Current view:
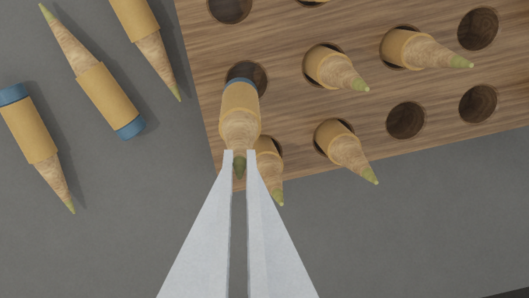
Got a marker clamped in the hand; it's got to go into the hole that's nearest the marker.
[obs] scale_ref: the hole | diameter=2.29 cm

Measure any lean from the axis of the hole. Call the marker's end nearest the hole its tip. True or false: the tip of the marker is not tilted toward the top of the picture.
False
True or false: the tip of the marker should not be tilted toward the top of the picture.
True
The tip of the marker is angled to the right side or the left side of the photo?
It is angled to the right side.
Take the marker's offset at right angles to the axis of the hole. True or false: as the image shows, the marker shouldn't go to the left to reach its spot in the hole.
True
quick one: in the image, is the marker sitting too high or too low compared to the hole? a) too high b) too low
b
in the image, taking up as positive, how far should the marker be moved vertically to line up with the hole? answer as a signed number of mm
+3.8 mm
